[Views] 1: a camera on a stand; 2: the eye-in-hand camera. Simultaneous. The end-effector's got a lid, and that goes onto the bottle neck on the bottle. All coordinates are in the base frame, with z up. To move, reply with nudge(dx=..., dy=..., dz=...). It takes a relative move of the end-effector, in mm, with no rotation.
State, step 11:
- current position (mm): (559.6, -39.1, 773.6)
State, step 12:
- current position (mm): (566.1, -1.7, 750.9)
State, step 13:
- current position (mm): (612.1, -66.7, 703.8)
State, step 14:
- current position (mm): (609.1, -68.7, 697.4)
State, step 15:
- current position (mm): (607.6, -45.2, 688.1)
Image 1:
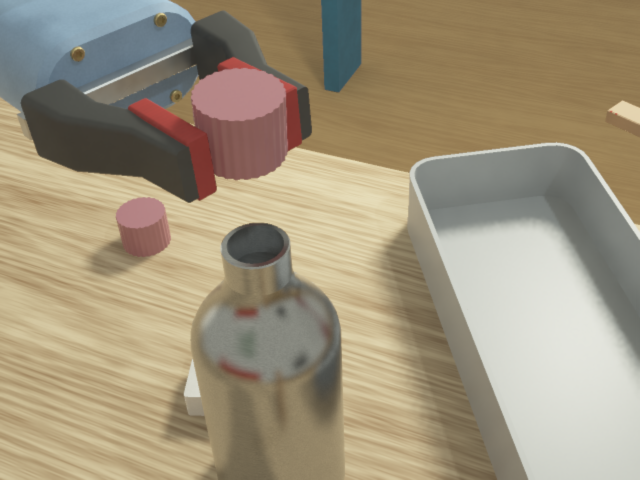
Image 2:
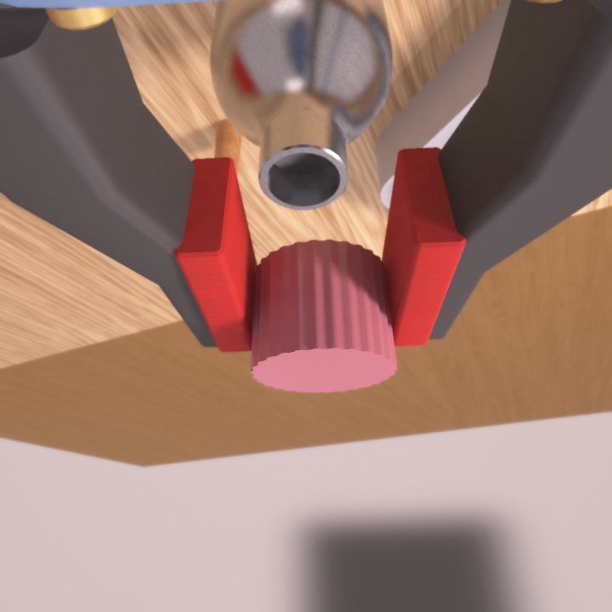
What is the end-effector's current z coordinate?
688.1

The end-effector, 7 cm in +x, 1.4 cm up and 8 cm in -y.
nudge(dx=70.0, dy=-80.0, dz=14.0)

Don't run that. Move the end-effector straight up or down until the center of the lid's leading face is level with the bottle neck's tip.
nudge(dx=0.0, dy=0.0, dz=-33.6)
